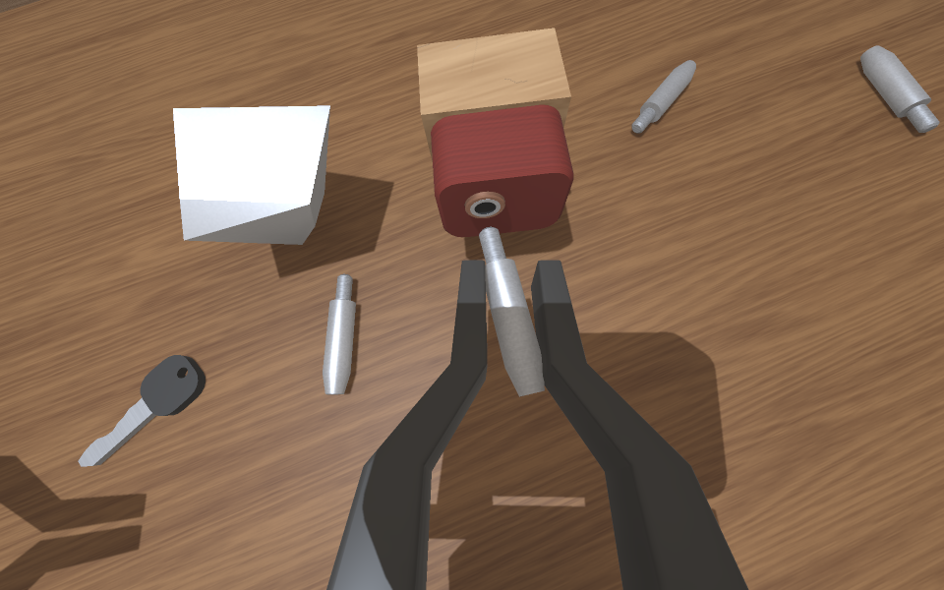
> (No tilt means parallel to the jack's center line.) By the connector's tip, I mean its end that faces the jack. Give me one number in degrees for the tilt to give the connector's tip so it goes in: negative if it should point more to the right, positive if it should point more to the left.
-7°
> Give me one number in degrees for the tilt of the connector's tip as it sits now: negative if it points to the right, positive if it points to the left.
+7°
